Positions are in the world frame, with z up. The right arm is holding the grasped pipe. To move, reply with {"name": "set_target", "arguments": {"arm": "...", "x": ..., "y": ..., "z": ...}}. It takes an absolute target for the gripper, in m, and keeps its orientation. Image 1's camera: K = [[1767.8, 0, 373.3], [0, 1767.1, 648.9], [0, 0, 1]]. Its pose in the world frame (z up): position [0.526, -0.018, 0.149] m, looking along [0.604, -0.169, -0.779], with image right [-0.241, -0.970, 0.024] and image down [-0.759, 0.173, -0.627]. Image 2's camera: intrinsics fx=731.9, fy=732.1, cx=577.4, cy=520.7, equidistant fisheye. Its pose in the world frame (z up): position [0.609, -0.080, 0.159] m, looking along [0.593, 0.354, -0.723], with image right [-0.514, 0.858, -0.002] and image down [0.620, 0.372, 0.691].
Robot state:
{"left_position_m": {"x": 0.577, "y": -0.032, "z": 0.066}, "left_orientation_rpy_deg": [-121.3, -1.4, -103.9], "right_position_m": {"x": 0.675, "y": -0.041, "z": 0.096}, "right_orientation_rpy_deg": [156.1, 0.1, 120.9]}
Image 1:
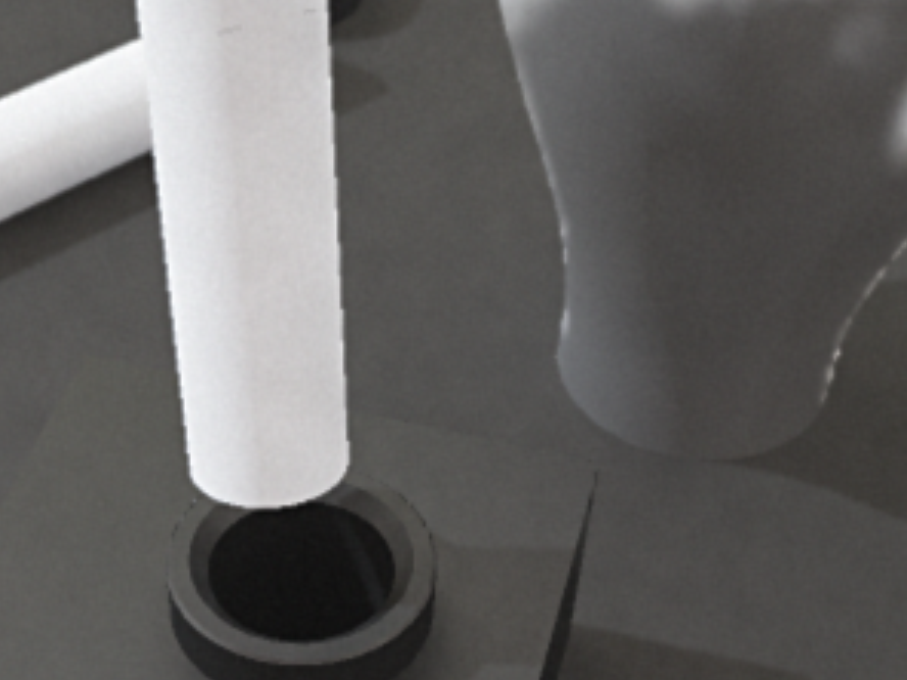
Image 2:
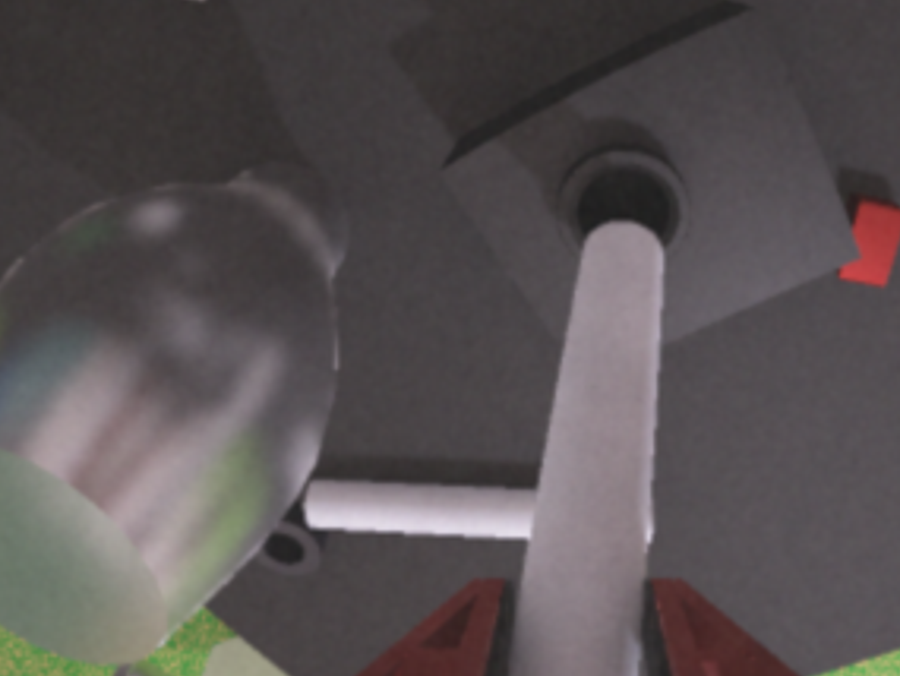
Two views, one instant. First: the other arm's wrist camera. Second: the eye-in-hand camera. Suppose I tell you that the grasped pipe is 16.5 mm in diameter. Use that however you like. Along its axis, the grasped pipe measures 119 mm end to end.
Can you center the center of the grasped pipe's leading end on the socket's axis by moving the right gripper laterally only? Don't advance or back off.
{"name": "set_target", "arguments": {"arm": "right", "x": 0.670, "y": -0.043, "z": 0.096}}
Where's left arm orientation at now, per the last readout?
[-121.3, -1.4, -103.9]
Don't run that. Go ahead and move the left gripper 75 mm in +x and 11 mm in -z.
{"name": "set_target", "arguments": {"arm": "left", "x": 0.652, "y": -0.032, "z": 0.055}}
